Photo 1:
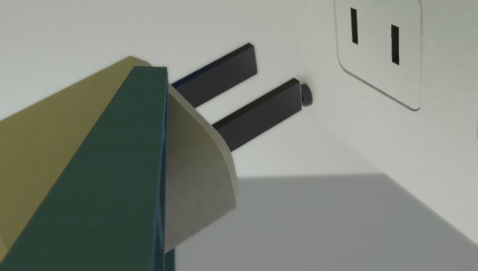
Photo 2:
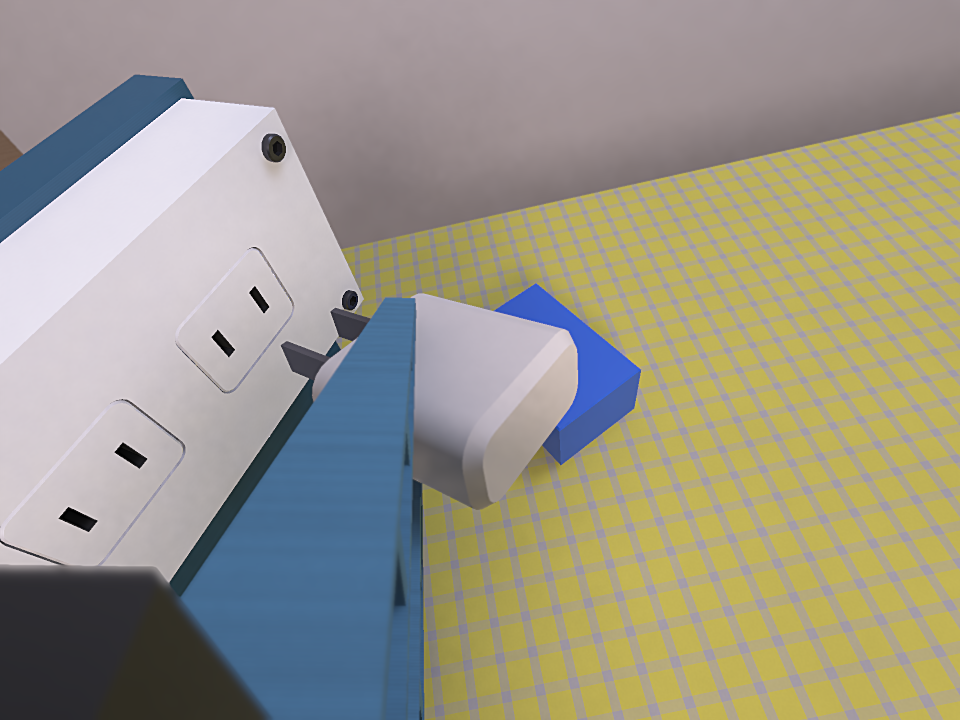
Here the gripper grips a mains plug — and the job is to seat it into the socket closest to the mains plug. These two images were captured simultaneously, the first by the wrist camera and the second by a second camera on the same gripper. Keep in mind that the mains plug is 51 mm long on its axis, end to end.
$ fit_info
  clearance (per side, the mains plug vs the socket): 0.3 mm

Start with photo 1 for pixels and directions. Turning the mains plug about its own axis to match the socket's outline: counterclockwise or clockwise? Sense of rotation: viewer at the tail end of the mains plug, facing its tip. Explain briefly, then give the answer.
Across its tip, its midline runs from (252, 55) to (302, 95)
Matched to the socket, that would run from (254, 63) to (301, 86)
So it's rolled about 15° clockwise
Final answer: Counterclockwise

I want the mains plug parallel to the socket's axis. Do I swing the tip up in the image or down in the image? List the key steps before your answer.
Tip at (276, 74)
30 mm back along its center line: (122, 161)
If it were straight, that would be at (106, 127)
The difference has a component of 37.2 px down in the image
At about 6.41 px/mm, that's 37.2 / 6.41 = 5.8 mm
Its tail end leans asin(5.8 / 30) = 11° that way, so its tip points up in the image
Final answer: Down

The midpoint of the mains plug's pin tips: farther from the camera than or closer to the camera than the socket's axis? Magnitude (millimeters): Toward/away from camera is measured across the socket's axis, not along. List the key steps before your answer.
Photo 1: tip at (276, 74), socket at (373, 35)
Photo 2: tip at (313, 338), socket at (242, 321)
Let g be the gap along the axis, d the offset away from photo 1's camera, and s the offset downward in photo 1
s ≈ 1.6 mm
In photo 1 it looks 17.3 mm out along the axis: 0.86 g + 0.52 d = 17.3
In photo 2 it looks -0.6 mm across the axis (down is positive): -1.0 d - 0.06 s = -0.6
Solving: g = 19.8 mm, d = 0.5 mm
Final answer: 0.5 mm farther

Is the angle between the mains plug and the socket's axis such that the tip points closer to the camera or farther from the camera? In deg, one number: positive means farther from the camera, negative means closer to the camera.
4
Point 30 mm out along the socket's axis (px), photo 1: (220, 82)
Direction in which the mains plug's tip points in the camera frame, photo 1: [0.82, -0.48, 0.32]
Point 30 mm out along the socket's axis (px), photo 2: (358, 354)
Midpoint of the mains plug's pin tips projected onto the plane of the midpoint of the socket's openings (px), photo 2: (237, 317)
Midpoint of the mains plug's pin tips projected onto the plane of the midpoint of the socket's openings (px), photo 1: (374, 44)

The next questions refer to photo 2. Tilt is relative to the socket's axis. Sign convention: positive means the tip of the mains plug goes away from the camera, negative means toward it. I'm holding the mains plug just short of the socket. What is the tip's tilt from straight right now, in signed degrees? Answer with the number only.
11

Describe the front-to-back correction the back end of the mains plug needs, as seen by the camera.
Leaning away from the camera
